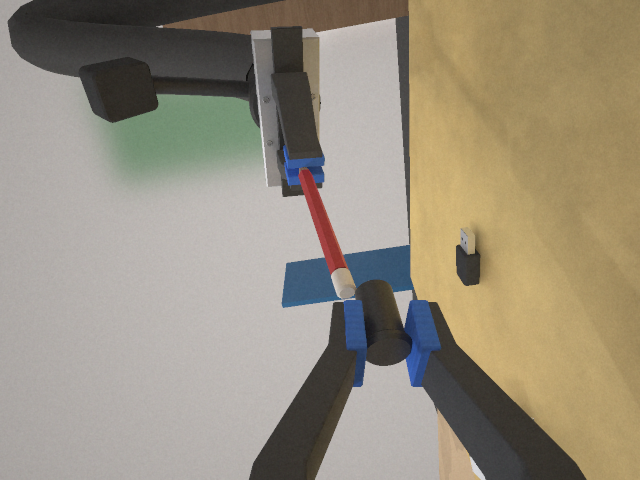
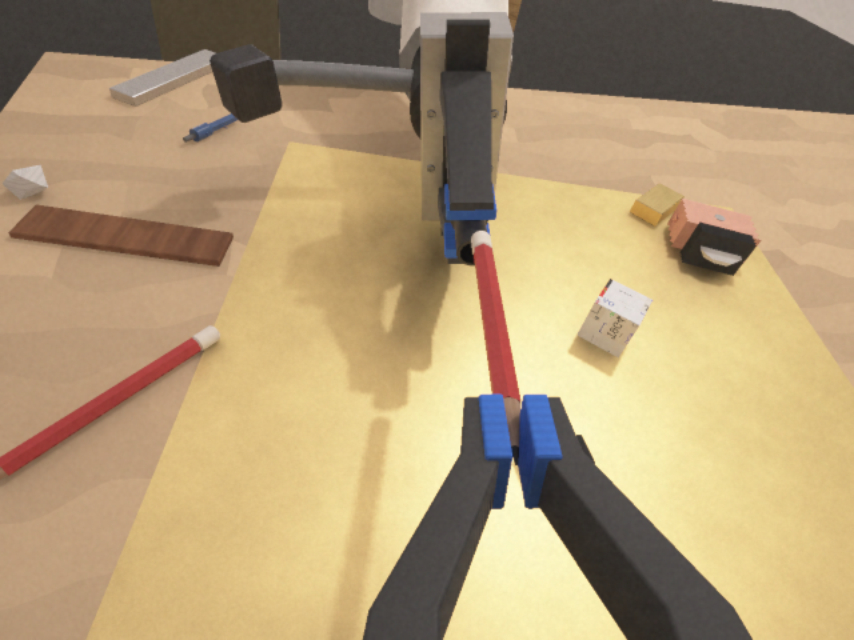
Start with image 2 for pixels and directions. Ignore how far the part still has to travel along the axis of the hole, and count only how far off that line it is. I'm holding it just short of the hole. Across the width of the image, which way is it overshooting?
To the right.
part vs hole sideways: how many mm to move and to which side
4.0 mm, left
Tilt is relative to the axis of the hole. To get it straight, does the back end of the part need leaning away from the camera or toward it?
Away from the camera
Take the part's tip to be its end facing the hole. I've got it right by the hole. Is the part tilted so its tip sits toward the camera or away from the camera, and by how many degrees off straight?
Tip away from the camera, 8°
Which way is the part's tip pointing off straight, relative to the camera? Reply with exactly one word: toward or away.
away
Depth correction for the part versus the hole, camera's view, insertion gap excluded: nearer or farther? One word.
farther
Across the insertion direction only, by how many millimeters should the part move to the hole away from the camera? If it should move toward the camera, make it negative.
+9.6 mm
